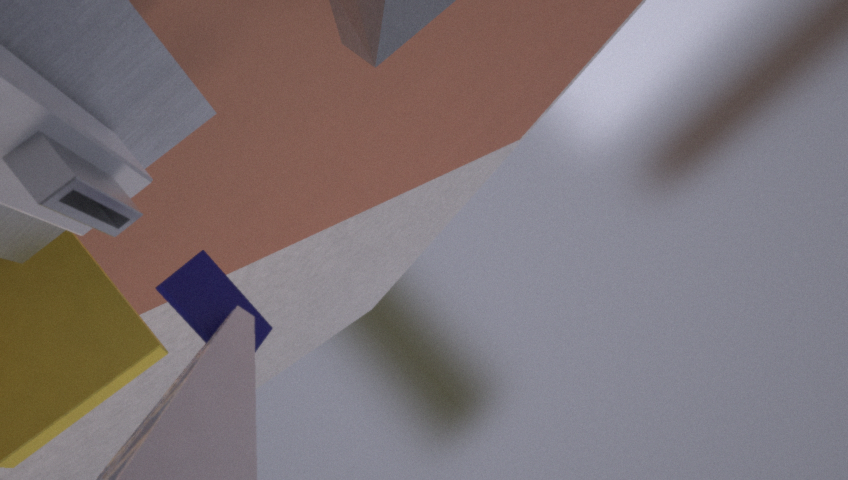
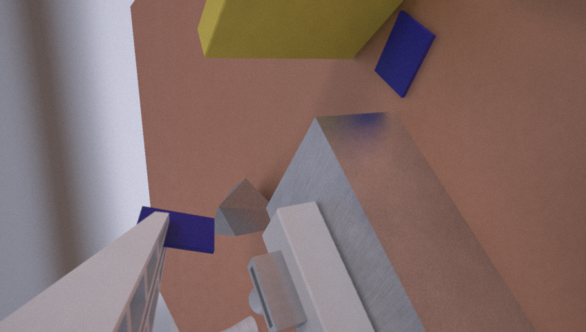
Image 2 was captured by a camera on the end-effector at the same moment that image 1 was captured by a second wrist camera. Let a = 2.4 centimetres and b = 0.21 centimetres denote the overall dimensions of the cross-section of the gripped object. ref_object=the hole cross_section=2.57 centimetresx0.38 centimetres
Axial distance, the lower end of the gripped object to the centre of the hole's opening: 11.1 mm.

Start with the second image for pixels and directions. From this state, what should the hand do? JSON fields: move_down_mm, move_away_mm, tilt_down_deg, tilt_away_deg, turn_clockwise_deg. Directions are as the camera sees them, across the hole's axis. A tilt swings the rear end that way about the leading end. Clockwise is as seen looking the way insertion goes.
{"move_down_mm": 29.2, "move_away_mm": -10.6, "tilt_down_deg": 21, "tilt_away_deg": -6, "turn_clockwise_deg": 28}

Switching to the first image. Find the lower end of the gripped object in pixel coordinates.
(180,267)

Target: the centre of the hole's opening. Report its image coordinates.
(97,210)

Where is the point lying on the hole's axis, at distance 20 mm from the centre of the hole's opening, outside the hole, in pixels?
(149,274)

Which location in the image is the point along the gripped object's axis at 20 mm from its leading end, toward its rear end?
(228,320)

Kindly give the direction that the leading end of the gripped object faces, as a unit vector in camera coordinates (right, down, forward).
[-0.60, -0.77, -0.22]

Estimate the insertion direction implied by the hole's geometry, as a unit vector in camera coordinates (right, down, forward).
[-0.67, -0.73, 0.15]

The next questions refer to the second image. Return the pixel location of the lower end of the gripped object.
(214,235)

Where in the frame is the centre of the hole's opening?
(260,296)

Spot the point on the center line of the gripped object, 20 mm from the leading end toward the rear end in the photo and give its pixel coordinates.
(166,227)

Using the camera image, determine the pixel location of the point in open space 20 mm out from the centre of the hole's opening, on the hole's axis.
(213,310)

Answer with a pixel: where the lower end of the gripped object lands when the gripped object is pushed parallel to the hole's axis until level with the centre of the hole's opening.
(238,230)

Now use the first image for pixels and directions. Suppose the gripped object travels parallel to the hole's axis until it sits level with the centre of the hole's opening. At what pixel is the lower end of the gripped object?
(156,238)
